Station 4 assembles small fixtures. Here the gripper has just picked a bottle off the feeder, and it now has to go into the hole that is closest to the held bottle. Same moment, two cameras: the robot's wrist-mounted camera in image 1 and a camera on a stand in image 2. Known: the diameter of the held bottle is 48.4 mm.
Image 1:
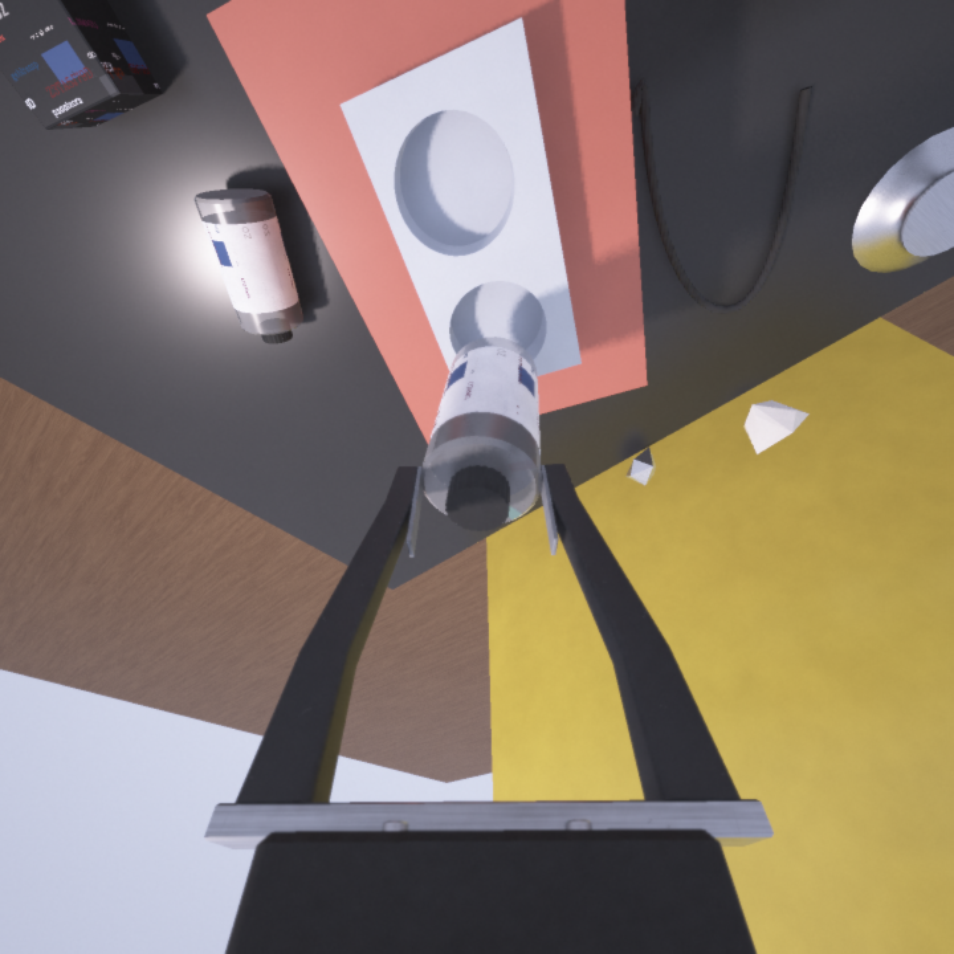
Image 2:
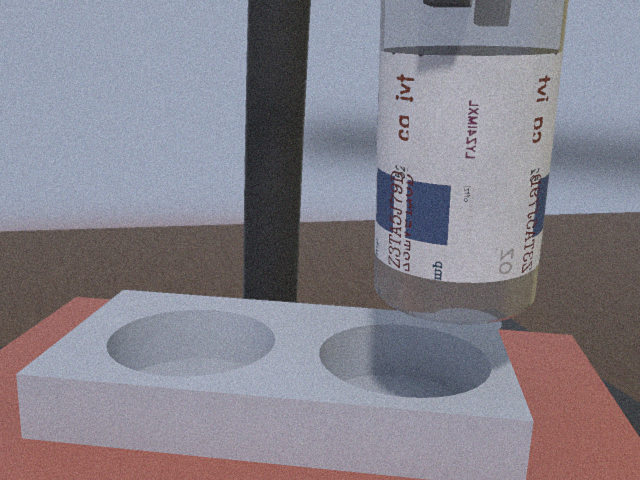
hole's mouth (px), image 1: (497, 332)
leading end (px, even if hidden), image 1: (493, 377)
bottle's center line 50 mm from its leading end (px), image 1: (487, 429)
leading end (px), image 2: (452, 292)
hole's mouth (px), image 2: (404, 356)
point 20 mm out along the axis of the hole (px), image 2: (408, 299)
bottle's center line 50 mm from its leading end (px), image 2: (463, 130)
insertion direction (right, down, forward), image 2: [-0.04, 0.97, 0.25]
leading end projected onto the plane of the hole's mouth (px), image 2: (445, 369)
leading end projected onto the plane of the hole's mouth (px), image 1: (492, 355)
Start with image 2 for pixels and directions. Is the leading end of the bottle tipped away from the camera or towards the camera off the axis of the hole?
away
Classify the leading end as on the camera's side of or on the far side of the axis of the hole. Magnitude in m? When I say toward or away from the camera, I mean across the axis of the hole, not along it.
camera's side, 0.0064 m
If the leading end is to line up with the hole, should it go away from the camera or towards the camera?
away
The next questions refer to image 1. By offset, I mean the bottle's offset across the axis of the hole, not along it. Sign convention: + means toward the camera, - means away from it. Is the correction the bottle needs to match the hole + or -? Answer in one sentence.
The correction is +.
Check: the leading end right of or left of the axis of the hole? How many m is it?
left, 0.0045 m
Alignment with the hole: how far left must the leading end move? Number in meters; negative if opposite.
-0.0045
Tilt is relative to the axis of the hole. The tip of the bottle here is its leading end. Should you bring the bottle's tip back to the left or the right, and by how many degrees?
The left, 5°
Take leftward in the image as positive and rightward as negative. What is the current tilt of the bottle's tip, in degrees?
-5°
